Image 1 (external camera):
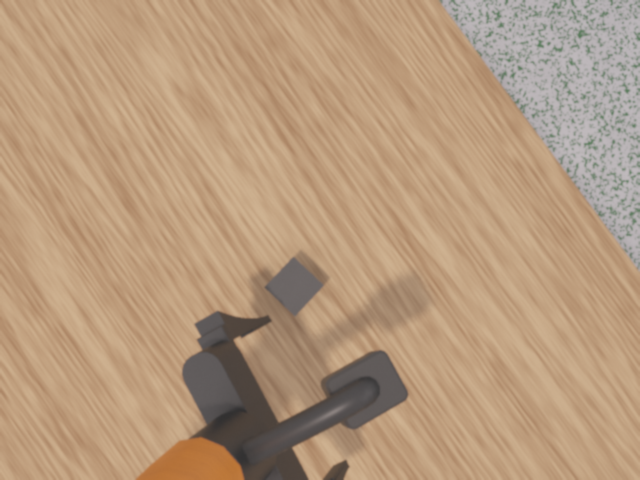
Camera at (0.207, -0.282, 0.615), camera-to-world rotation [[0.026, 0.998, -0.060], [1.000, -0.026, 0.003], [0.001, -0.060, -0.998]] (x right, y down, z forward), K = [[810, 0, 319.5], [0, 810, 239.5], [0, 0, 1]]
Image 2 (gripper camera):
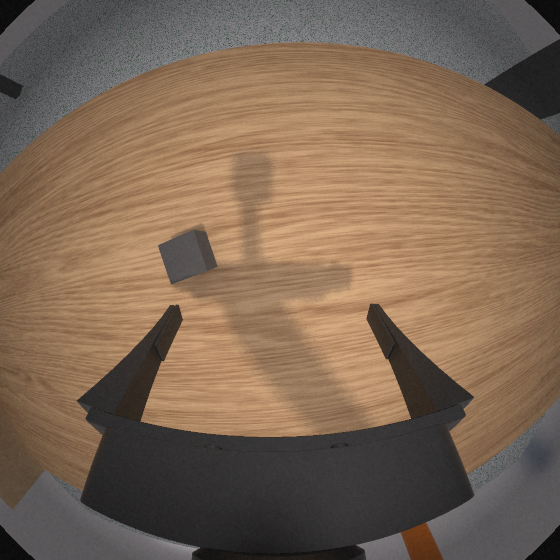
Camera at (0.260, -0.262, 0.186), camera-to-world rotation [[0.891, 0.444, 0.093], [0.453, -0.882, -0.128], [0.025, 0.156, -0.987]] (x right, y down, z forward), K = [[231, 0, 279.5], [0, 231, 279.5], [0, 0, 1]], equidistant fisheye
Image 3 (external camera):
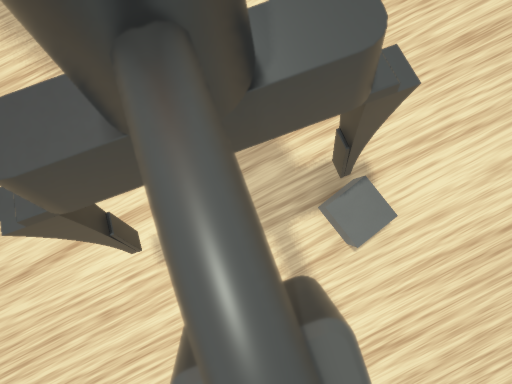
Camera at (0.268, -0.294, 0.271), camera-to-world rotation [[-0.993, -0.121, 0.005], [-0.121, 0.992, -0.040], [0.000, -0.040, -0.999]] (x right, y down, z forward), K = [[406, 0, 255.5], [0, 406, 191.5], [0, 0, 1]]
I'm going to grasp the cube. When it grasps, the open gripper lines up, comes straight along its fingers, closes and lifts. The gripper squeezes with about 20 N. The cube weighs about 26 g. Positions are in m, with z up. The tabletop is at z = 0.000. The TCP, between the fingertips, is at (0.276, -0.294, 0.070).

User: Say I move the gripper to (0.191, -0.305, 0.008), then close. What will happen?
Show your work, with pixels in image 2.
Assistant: Open fingertips: (126, 257) and (236, 253)
Their height above the table: 0.008 m
Way in: clear.
The fingers overlap it by 0.026 m from their tips.
Width at the pads: 0.030 m
Once gripped, the pads press on it head-on.
Weight: about 26 g
Center of mass: (189, 256)
The pads can hold that.
Answer: It's held firmly, and lifts cleanly.
